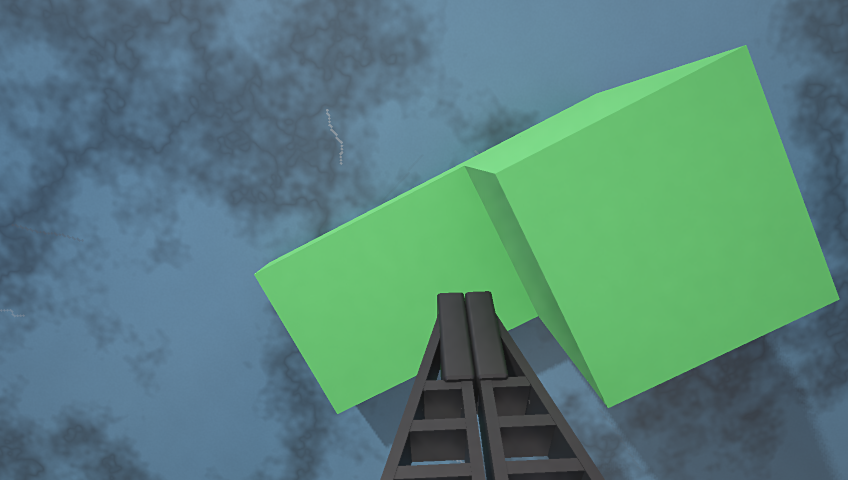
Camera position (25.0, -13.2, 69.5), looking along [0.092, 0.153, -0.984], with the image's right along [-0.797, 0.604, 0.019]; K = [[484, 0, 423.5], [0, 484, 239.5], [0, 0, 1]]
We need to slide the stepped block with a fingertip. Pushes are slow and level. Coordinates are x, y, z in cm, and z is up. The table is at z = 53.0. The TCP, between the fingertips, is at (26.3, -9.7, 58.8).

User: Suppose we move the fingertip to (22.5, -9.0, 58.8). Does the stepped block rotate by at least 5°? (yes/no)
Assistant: no
